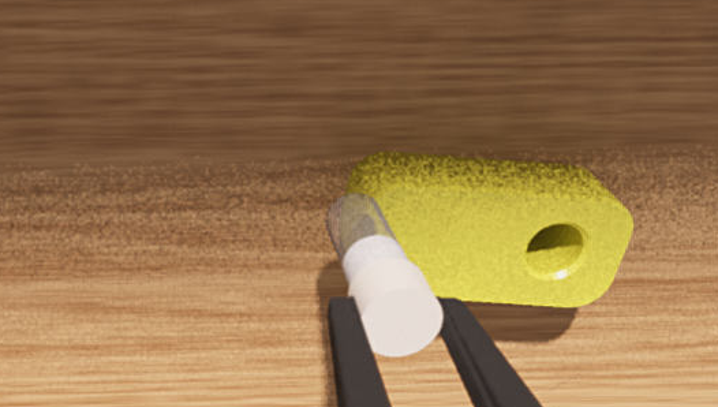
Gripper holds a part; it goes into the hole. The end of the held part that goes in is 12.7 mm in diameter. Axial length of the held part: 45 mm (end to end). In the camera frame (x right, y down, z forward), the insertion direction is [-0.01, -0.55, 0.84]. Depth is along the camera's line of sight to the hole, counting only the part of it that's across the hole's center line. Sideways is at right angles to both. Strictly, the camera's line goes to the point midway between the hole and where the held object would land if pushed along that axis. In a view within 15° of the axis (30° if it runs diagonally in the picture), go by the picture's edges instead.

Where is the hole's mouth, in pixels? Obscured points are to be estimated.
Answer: [556, 251]
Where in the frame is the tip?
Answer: [352, 216]
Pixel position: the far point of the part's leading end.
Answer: [364, 234]
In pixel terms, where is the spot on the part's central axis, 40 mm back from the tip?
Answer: [394, 309]
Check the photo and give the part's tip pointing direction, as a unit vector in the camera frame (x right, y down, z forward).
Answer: [-0.02, -0.54, 0.84]
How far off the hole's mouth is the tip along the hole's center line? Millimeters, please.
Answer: 5.2 mm
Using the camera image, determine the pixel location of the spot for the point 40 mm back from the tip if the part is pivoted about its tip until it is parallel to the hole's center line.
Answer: [392, 311]
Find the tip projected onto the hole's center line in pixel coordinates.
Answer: [564, 262]
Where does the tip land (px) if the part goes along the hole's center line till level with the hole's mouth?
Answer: [347, 206]
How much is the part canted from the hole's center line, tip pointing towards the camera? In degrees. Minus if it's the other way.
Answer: -0.2
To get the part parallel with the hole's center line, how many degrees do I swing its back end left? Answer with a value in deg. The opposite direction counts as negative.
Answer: +0.9
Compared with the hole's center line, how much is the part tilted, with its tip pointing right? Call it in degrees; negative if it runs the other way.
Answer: -0.9
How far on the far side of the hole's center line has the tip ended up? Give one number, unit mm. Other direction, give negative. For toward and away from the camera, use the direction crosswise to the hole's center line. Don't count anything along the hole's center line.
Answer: -40.2
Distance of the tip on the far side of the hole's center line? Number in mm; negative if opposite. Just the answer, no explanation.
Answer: -40.2
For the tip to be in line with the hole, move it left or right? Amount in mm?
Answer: Right, 34.7 mm
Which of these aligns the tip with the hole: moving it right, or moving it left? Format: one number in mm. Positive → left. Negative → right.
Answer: -34.7
